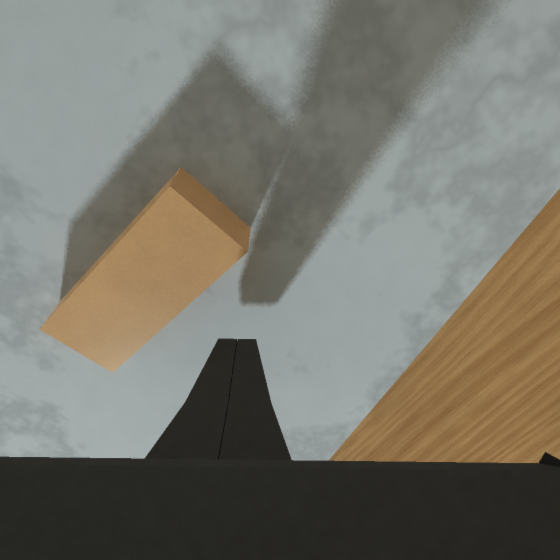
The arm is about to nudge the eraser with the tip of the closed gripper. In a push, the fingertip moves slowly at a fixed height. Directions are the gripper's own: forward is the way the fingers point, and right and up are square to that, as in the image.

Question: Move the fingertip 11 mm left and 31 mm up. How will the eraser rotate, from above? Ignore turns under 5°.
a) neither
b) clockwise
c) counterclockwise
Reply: c

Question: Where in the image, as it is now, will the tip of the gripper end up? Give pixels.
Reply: (183, 245)

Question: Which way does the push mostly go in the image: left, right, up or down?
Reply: up

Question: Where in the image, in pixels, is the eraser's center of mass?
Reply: (143, 279)

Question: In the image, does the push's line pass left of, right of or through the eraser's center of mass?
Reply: Right of it

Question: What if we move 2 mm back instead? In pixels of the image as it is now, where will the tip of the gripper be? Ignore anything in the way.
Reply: (237, 352)
